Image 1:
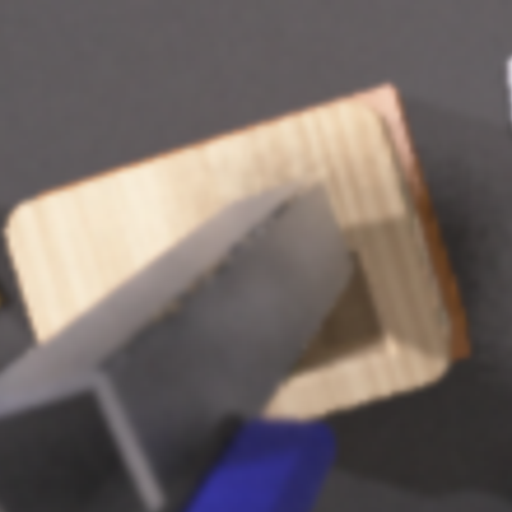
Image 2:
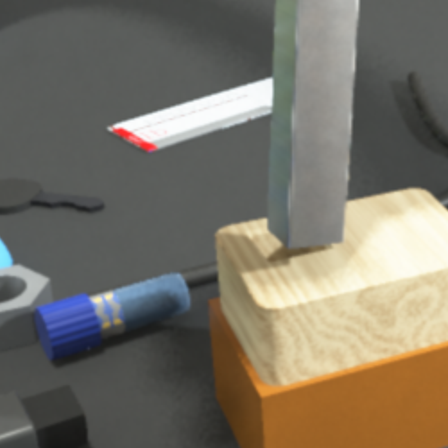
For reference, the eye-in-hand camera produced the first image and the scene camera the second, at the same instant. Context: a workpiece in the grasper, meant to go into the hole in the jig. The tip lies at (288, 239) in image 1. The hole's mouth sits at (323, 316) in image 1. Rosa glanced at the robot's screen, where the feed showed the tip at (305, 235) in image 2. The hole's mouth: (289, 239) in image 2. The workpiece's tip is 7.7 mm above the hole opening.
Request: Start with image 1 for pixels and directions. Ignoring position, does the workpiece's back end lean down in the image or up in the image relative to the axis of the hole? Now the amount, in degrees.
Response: down, 9°

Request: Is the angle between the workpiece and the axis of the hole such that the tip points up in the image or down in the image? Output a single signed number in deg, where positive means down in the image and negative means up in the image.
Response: -9

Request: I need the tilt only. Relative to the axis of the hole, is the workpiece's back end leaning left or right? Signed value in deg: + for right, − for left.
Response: -5

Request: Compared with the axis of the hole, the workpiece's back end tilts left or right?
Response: left

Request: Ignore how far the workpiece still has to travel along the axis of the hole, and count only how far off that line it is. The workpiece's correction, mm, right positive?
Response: 3.6 mm

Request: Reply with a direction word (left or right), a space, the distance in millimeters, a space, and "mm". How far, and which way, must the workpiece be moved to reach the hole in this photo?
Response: right 3.6 mm

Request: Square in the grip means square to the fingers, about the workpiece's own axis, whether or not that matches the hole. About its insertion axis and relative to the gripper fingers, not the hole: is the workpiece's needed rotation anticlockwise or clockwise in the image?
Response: clockwise

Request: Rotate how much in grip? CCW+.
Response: -16°

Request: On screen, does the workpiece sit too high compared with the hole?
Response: Yes

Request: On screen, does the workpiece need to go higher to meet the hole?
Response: No
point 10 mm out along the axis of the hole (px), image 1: (314, 328)
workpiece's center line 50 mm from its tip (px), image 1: (170, 364)
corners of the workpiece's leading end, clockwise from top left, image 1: (222, 205), (319, 171), (357, 273), (259, 304)
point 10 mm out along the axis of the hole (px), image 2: (287, 205)
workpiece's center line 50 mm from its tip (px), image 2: (315, 34)
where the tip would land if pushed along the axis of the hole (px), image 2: (306, 262)
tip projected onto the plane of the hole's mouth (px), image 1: (296, 235)

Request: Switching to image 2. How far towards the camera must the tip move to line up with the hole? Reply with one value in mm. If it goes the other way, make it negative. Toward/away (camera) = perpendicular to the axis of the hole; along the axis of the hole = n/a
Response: -11.9

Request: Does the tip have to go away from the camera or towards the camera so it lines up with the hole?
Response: away

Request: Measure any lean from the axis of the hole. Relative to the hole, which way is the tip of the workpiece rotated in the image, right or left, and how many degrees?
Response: Left, 5 degrees
